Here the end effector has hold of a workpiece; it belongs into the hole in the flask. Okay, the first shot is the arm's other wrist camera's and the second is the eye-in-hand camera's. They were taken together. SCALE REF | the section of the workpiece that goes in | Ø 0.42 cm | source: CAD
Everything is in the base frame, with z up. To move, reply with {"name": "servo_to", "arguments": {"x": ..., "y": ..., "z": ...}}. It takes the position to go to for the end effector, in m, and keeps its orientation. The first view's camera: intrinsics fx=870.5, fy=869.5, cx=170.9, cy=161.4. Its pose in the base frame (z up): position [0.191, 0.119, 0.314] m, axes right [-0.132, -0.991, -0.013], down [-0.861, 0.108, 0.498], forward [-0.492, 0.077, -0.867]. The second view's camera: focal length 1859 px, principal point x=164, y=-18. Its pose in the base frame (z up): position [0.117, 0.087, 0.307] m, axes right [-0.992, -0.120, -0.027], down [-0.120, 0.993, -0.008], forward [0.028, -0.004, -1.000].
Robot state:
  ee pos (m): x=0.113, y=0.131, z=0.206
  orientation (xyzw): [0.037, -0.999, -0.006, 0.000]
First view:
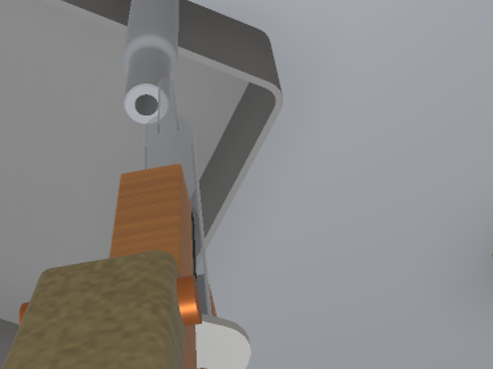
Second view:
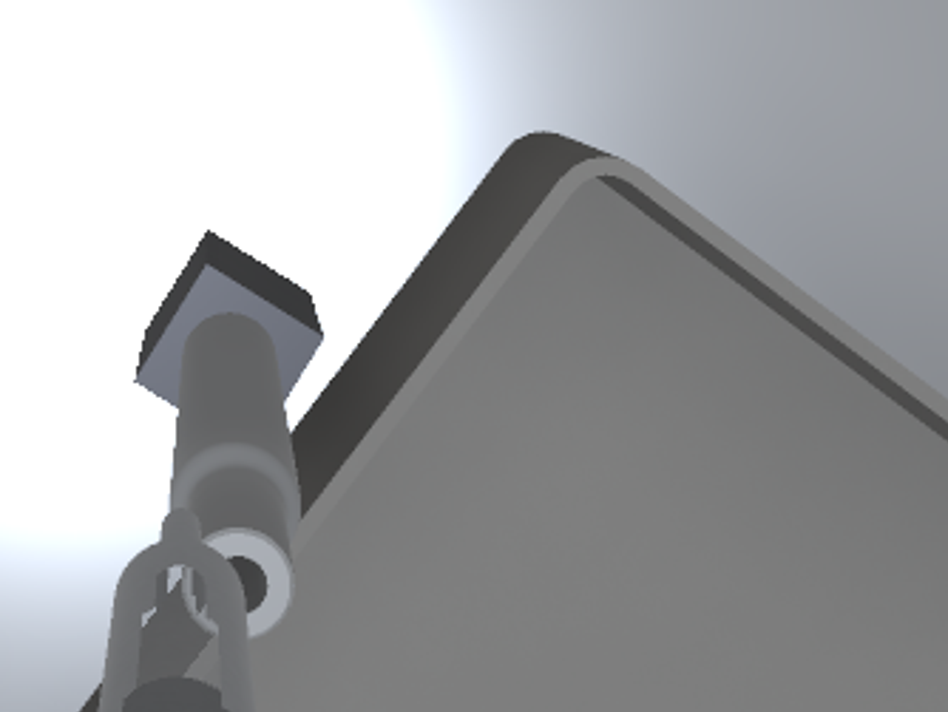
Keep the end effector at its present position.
{"name": "servo_to", "arguments": {"x": 0.113, "y": 0.131, "z": 0.206}}

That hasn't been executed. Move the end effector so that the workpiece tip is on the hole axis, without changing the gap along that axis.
{"name": "servo_to", "arguments": {"x": 0.107, "y": 0.136, "z": 0.206}}
